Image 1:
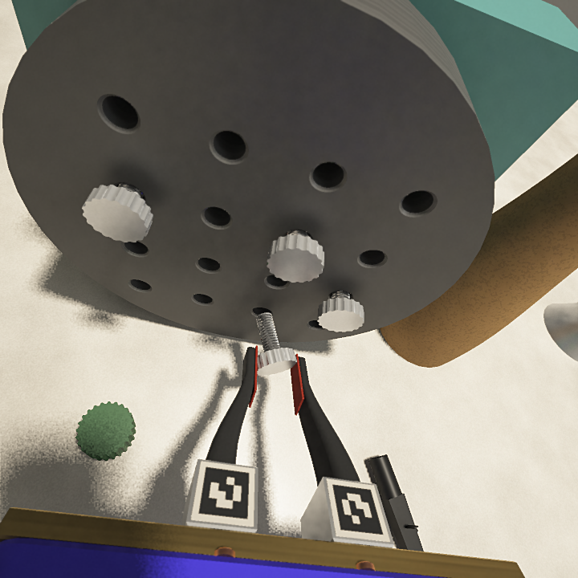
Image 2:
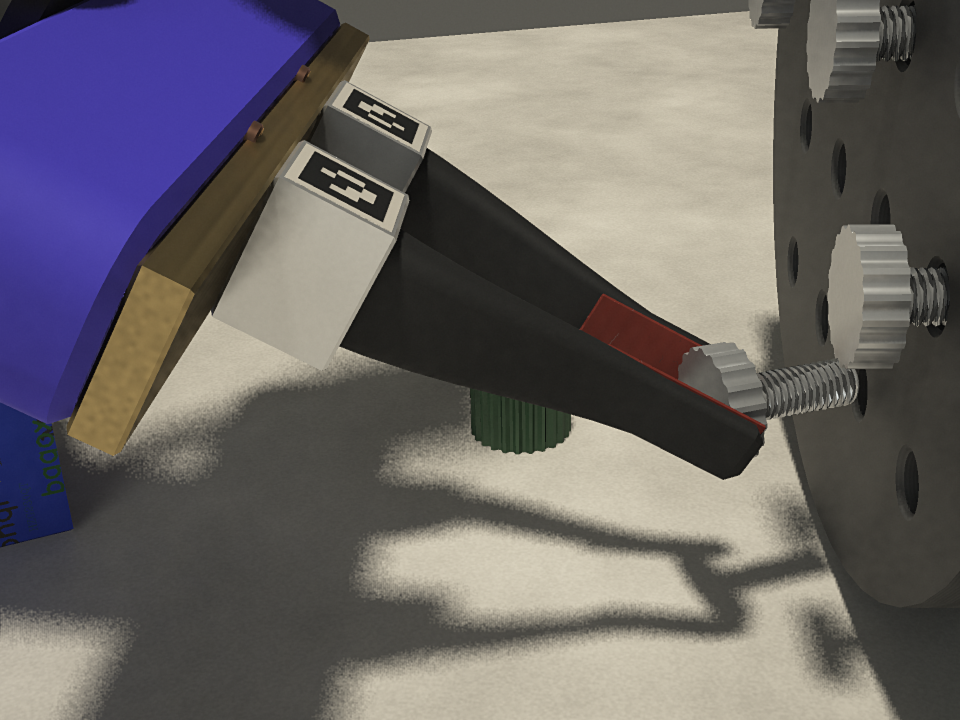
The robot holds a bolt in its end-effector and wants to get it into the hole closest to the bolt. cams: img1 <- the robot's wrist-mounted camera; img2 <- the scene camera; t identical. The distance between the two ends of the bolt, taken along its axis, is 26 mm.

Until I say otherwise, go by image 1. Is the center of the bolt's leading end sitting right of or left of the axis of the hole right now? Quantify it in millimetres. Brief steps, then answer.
Tip at (263, 316), hole at (261, 313)
Gap along the axis ≈ 2.4 mm
Pushed straight in, it lands at (264, 311)
Its miss has a component of 2.4 px right
Scale that way ≈ 2.06 px/mm
Offset = 2.4 / 2.06 = 1.2 mm
=> right, 1.2 mm

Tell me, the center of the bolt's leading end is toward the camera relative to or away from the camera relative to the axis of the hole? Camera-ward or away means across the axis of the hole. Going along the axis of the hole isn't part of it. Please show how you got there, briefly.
Image 1: tip at (263, 316), hole at (261, 313)
Image 2: tip at (846, 380), hole at (858, 389)
Let g be the gap along the axis, d the offset away from image 1's camera, and s the offset to the right in image 1
s ≈ 1.2 mm
In image 1 it looks 1.2 mm out along the axis: 0.88 g + 0.48 d = 1.2
In image 2 it looks -1.4 mm across the axis (down is positive): 0.95 d + 0.32 s = -1.4
Solving: g = 2.4 mm, d = -1.9 mm
=> toward

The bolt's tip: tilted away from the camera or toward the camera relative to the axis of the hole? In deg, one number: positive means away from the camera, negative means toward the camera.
-3
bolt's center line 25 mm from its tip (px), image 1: (276, 366)
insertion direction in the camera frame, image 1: [0.10, -0.82, 0.56]
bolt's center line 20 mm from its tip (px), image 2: (736, 401)
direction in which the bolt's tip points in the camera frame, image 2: [0.95, -0.16, 0.26]
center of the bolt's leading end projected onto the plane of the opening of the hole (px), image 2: (861, 380)

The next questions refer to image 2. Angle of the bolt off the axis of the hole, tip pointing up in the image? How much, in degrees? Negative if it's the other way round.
9
